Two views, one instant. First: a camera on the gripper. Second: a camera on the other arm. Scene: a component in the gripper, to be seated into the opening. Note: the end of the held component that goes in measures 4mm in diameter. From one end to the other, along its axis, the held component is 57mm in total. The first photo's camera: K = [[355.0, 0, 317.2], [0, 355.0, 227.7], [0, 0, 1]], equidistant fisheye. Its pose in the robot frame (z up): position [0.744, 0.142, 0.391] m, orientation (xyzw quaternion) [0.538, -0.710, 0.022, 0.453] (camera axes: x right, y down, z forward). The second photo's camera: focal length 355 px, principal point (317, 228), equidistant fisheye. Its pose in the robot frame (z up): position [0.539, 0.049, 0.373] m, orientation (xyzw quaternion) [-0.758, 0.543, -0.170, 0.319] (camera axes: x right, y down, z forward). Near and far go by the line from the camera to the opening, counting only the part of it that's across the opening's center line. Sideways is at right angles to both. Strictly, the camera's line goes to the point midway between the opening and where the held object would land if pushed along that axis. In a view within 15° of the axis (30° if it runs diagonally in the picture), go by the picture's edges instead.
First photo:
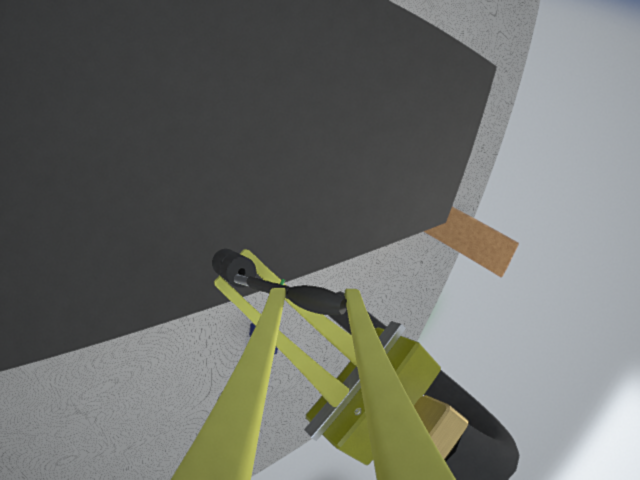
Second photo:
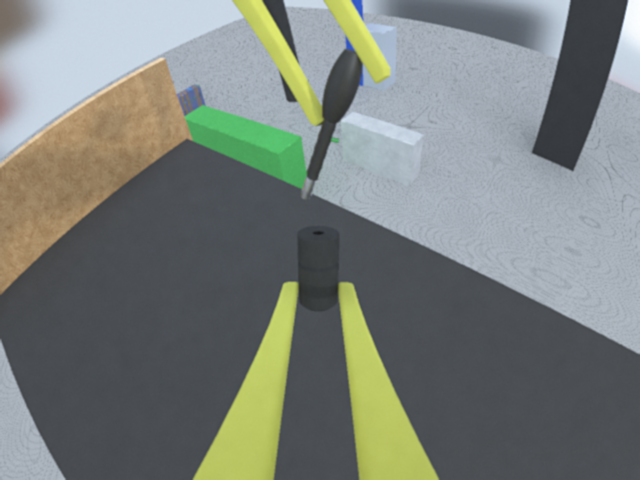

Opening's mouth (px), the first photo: (241, 272)
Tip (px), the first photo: (236, 278)
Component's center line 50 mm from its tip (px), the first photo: (328, 302)
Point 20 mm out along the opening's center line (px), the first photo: (256, 280)
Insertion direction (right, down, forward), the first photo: [-0.52, -0.08, 0.85]
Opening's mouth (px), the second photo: (318, 232)
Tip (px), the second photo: (305, 196)
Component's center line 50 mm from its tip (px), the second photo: (346, 71)
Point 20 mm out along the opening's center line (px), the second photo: (318, 180)
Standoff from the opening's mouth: 12.7 mm
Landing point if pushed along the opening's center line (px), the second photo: (305, 228)
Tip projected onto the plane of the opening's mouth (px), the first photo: (228, 273)

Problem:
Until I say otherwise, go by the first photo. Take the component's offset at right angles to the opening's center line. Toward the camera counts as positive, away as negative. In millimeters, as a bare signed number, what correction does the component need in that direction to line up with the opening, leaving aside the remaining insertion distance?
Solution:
-5.8

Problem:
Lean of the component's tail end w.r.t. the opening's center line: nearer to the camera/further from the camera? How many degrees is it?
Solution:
Further, 21.7 degrees

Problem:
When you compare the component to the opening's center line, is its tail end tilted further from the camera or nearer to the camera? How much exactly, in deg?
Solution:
Further, 21.7 degrees

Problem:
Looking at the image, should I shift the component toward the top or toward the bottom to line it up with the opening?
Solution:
Shift it toward the top of the image.

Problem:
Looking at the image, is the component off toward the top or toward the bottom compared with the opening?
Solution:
It's off toward the bottom of the image.

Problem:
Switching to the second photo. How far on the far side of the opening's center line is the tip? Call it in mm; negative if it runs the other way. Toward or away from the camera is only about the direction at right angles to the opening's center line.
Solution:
5.0

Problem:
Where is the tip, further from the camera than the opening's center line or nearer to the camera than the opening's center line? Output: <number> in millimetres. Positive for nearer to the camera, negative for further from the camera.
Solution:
-5.0

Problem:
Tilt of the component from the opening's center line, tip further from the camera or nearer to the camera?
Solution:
Further

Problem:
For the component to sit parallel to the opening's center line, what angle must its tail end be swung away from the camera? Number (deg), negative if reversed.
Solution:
19.3

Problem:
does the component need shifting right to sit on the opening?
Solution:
yes

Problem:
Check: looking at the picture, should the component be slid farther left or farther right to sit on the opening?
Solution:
Farther right

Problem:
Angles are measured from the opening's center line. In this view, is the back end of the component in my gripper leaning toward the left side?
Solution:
No

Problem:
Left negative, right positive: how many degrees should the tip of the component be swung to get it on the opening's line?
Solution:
15.7°
